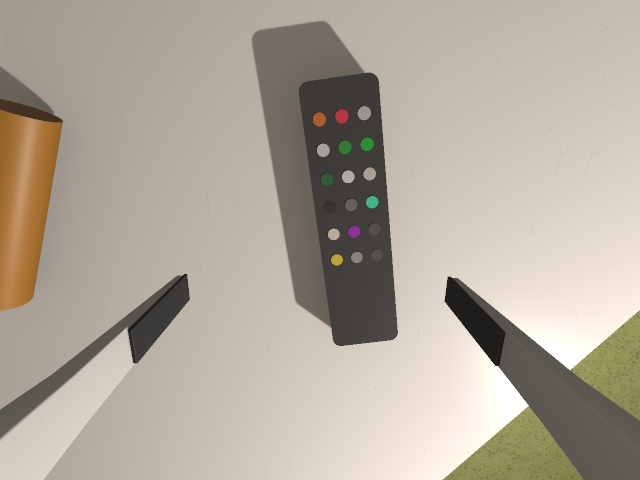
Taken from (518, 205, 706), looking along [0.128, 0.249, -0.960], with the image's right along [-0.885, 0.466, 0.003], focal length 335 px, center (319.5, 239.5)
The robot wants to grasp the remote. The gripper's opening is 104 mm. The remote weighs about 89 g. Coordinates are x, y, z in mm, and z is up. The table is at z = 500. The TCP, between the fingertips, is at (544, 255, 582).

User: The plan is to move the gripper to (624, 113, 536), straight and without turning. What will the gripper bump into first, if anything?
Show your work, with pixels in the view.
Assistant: Path of the gripper's tip: (317, 287) to (20, 68)
Height above the table: 82 mm to 36 mm
Nothing is in the way.
Answer: Nothing

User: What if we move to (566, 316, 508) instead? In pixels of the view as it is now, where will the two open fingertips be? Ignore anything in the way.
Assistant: (253, 329) and (409, 330)

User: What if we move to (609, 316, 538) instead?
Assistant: (182, 385) and (356, 386)

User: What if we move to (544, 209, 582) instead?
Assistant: (119, 183) and (400, 186)

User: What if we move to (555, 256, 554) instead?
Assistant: (192, 275) and (405, 277)

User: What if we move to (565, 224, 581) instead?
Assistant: (102, 243) and (367, 245)

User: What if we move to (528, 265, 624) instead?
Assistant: (199, 350) and (563, 353)

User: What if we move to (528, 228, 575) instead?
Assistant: (190, 205) and (453, 207)

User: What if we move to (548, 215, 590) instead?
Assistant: (107, 207) and (401, 210)
